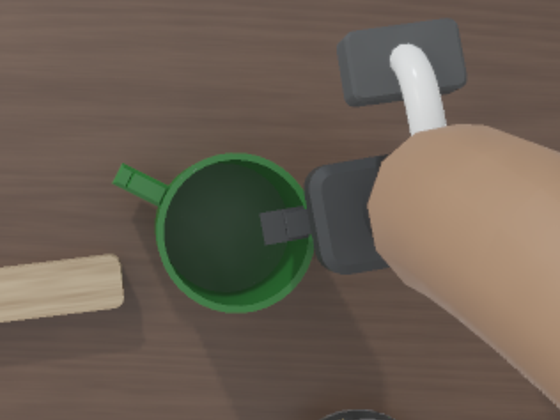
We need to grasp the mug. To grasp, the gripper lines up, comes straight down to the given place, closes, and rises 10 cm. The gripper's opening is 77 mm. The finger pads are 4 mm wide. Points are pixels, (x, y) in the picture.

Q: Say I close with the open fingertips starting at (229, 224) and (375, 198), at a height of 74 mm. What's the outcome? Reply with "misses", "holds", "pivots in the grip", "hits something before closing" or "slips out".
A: holds
